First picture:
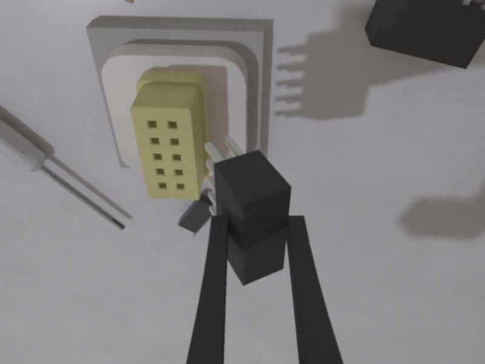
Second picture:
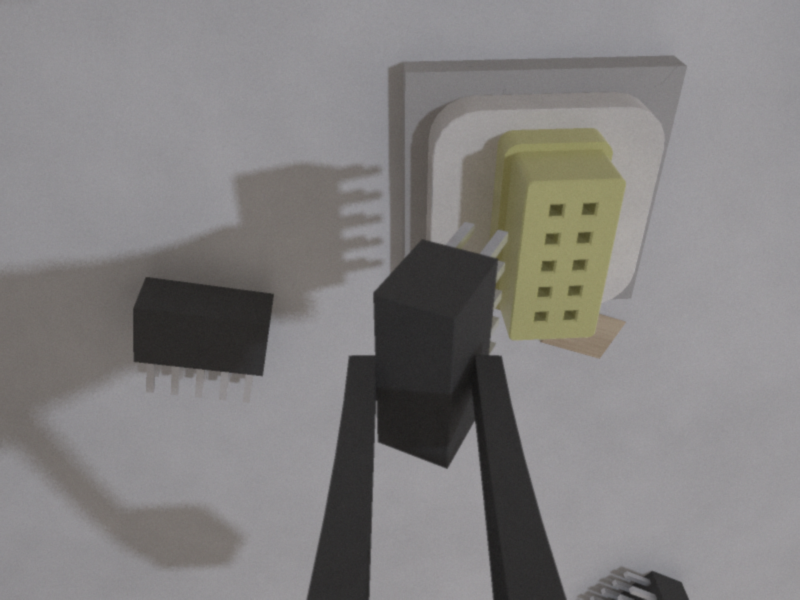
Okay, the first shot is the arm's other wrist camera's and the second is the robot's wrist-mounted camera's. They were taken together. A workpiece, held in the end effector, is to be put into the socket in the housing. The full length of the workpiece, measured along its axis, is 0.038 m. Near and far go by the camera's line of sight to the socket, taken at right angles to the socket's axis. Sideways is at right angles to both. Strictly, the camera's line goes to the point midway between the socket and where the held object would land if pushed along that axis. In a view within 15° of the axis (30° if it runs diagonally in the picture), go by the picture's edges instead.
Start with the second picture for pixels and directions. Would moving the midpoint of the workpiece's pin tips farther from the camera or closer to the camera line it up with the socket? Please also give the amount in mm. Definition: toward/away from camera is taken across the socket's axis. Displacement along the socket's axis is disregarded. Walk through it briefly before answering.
The second picture: leading end at (481, 289), socket at (563, 266)
The first picture: leading end at (219, 175), socket at (167, 157)
Let g be the gap along the axis, d the offset away from the second picture's camera, and s the offset to the right in the second picture
s ≈ -20.6 mm
In the second picture it looks -3.2 mm out along the axis: 0.61 g + 0.79 d + 0.07 s = -3.2
In the first picture it looks 0.2 mm out along the axis: 0.65 g - 0.56 d + 0.52 s = 0.2
Solving: g = 8.9 mm, d = -9.1 mm
Answer: farther, 9.1 mm

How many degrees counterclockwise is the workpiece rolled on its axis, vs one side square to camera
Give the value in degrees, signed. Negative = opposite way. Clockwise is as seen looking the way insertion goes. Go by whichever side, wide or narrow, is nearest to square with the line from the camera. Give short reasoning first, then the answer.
Across its leading end, its midline runs from (461, 283) to (501, 294)
Square to the camera, that would run from (463, 276) to (499, 301)
So it's rolled about 24° counterclockwise
Answer: 24

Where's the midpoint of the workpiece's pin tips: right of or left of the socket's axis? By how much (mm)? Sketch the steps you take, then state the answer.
Leading end at (481, 289), socket at (563, 266)
Gap along the axis ≈ 9.1 mm
Pushed straight in, it lands at (475, 268)
Its miss has a component of 83.4 px left
Scale that way ≈ 4.04 px/mm
Offset = 83.4 / 4.04 = 20.6 mm
Answer: left, 20.6 mm
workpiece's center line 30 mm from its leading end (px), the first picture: (254, 225)
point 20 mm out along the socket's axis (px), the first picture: (156, 190)
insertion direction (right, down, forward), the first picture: [0.07, -0.66, 0.75]
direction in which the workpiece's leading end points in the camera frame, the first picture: [-0.45, -0.59, 0.67]
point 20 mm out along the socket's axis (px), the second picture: (586, 314)
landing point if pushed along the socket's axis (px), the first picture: (221, 161)

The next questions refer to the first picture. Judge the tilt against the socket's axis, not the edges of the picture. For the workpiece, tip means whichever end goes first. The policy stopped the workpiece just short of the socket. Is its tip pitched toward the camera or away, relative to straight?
Its tip is pitched away from the camera.

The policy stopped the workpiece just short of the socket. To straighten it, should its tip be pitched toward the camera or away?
Its tip should be pitched toward the camera.
